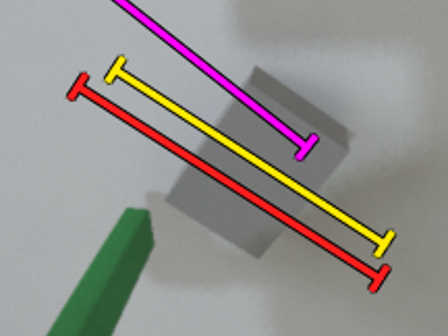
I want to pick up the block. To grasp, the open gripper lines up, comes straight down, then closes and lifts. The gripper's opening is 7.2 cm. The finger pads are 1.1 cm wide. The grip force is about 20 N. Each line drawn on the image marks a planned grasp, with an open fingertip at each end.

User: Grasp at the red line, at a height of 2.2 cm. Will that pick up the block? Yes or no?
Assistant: No
